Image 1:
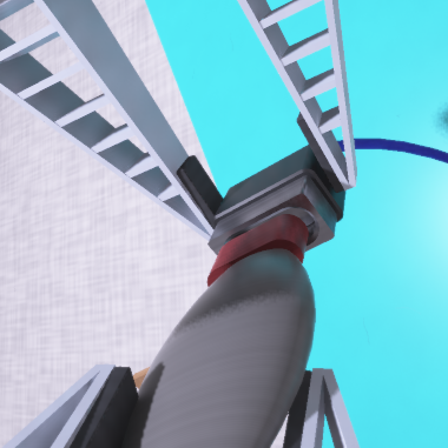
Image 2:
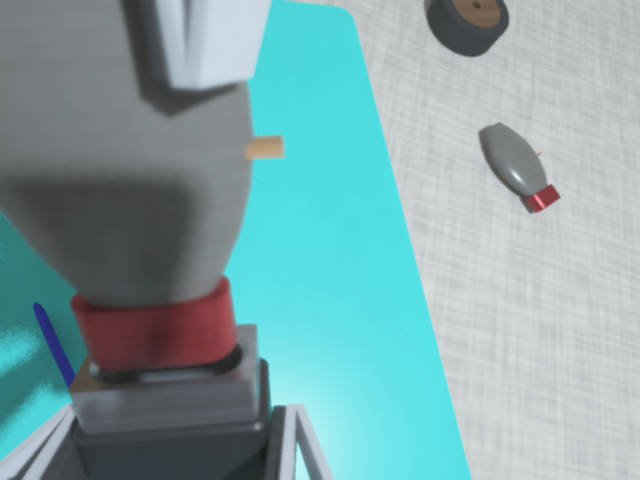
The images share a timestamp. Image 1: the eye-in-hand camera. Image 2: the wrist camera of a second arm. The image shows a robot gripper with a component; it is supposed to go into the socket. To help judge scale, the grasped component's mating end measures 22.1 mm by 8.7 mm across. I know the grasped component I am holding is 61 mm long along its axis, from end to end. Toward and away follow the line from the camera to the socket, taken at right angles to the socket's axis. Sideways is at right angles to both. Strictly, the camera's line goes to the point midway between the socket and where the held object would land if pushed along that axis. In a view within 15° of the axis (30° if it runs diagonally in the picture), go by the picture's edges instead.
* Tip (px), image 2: (166, 347)
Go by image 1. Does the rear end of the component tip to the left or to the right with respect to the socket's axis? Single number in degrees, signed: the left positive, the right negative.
0
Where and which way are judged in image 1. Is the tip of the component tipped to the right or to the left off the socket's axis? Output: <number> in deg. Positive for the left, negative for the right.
0
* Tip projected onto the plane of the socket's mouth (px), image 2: (169, 361)
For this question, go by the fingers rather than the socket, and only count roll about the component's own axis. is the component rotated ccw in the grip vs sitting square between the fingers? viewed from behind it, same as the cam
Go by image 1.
yes
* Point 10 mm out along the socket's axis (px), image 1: (261, 267)
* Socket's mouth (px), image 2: (171, 354)
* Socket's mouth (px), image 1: (270, 240)
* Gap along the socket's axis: 2.9 mm
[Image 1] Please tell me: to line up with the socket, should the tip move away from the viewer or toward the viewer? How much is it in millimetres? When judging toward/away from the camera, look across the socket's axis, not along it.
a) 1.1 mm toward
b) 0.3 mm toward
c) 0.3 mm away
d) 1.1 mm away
d
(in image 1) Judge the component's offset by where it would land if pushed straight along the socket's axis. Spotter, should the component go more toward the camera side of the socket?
No
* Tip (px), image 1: (264, 242)
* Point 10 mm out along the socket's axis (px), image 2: (161, 303)
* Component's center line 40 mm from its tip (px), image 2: (96, 71)
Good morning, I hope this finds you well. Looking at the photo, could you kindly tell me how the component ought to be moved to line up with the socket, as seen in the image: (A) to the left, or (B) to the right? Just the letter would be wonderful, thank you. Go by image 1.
B
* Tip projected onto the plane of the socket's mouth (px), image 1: (266, 234)
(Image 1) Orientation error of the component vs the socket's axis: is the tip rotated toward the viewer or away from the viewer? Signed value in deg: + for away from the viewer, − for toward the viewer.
2
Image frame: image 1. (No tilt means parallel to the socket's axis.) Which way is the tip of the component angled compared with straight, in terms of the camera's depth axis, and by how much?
Away from the camera, 2°
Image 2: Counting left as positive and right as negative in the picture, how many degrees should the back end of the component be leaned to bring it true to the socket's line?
-2°
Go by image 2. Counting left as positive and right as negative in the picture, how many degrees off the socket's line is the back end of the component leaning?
2°
